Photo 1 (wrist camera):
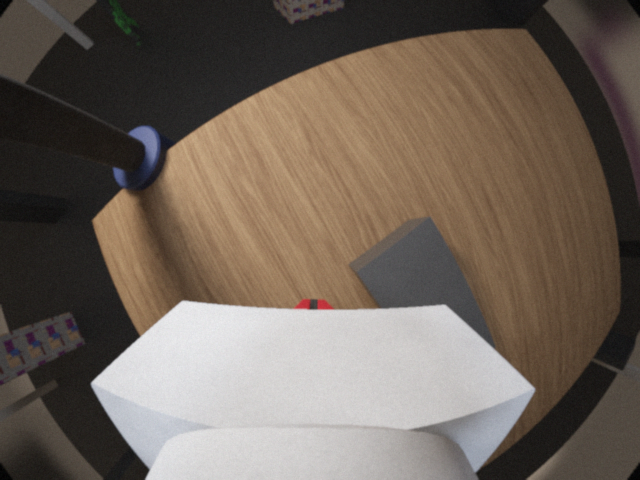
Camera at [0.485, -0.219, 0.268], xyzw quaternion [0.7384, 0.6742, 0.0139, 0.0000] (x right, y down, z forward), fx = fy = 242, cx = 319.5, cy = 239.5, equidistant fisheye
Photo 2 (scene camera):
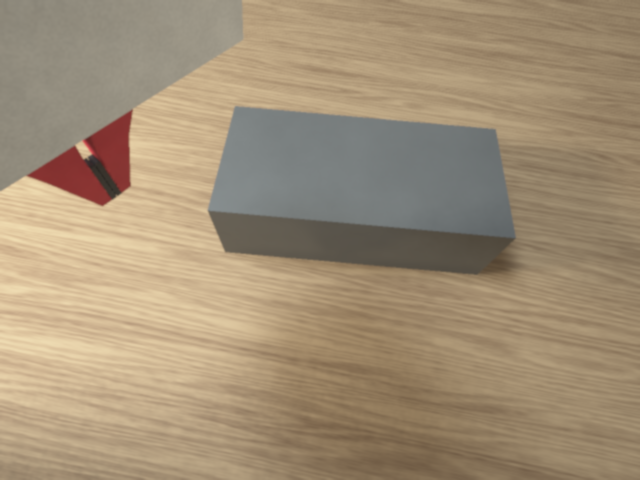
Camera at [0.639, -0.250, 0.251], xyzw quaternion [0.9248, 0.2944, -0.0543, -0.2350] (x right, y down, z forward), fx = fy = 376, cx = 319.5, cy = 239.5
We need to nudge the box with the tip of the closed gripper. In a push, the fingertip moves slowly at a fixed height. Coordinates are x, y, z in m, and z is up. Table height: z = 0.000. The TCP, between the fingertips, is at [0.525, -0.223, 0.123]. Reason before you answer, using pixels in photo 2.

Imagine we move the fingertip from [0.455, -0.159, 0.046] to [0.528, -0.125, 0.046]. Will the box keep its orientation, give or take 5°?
Center of mass: [357, 191]
Path: [166, 145] to [279, 164]
Looking along the push, its line passes 0.002 m right of the center of mass.
That leaves almost no lever to turn it.
Answer: Yes.
